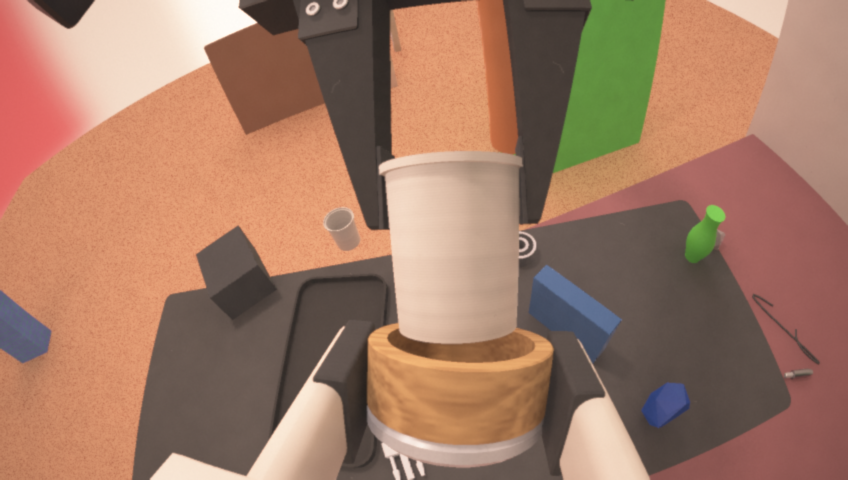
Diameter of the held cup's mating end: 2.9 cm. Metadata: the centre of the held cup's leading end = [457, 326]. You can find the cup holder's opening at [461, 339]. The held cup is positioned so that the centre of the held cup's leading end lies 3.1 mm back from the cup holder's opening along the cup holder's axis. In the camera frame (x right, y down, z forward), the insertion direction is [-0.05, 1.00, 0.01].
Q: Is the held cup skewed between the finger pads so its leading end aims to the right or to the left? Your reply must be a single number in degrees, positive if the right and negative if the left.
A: 0
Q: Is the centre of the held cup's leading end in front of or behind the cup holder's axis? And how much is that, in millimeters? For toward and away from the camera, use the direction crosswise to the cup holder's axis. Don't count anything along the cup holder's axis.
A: behind, 0.5 mm
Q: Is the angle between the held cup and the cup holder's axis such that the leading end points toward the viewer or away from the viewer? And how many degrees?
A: away, 1 deg
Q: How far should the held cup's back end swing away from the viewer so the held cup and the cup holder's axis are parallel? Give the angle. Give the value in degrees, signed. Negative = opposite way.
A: 1
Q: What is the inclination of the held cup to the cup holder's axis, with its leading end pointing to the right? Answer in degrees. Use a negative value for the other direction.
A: 5
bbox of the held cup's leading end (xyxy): [399, 314, 516, 343]
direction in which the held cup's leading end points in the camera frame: [0.04, 1.00, 0.02]
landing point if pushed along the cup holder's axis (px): [457, 338]
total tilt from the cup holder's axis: 5 deg
